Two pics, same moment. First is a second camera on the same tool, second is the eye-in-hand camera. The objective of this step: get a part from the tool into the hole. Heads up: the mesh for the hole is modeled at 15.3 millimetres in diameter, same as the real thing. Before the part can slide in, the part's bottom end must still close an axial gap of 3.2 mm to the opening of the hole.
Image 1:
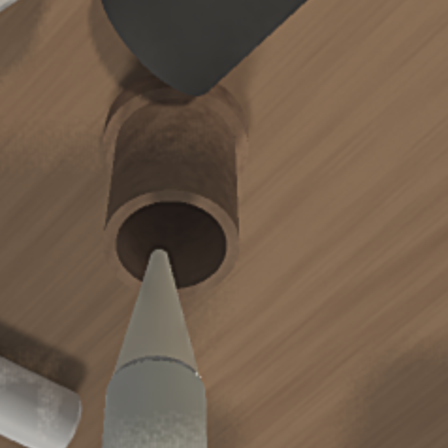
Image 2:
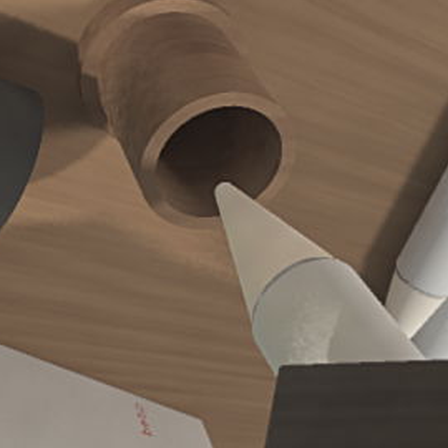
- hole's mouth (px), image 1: x=171, y=246
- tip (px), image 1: x=159, y=255
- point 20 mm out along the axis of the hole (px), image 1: x=166, y=354
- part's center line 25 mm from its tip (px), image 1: x=155, y=410
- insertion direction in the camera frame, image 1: [0.00, -0.45, 0.89]
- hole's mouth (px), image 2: x=220, y=162
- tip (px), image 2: x=223, y=190
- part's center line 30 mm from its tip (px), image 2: x=340, y=355
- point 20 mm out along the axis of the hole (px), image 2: x=281, y=265
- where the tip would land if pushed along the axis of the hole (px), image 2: x=215, y=175
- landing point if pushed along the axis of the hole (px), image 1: x=160, y=240

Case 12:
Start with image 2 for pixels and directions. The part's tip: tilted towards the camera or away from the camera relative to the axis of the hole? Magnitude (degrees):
0°

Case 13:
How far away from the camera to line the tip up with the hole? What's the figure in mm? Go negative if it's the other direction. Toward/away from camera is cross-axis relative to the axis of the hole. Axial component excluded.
-1.3

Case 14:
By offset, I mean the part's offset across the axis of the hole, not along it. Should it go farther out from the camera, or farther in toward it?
Farther in toward the camera, 1.3 mm.

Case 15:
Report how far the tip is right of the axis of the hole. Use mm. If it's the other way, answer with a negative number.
-1.3

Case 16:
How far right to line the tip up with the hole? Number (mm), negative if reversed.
1.3
